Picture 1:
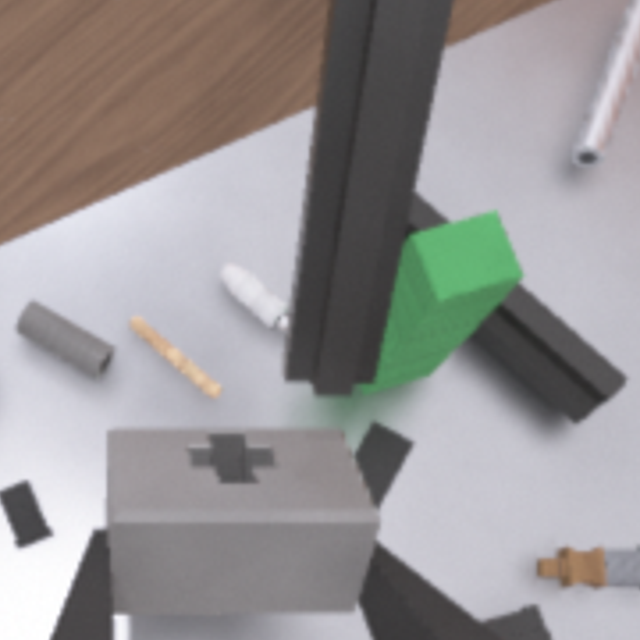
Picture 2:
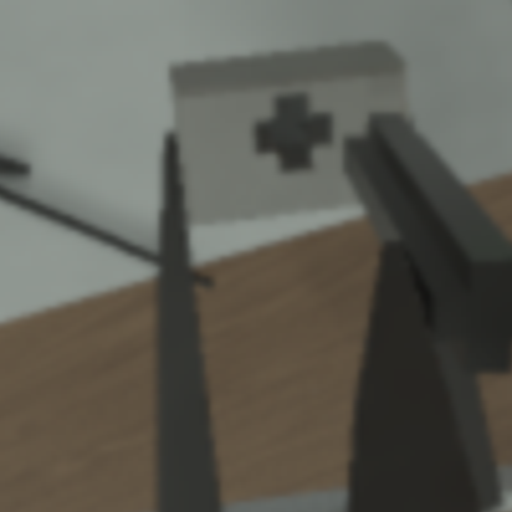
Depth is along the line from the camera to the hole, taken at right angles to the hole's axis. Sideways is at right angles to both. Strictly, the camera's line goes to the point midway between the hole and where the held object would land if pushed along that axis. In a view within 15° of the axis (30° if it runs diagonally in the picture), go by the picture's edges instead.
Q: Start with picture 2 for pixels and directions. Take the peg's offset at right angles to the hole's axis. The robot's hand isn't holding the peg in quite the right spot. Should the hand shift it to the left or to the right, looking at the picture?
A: It should shift it to the left.
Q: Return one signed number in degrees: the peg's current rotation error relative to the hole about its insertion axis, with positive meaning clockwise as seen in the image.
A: 6
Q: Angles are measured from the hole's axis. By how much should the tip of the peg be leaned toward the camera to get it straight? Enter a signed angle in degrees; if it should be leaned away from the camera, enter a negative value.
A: 3°
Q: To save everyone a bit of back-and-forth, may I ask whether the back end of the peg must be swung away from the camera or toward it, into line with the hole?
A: Away
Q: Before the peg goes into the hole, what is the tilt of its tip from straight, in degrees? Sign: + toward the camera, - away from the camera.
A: -3°
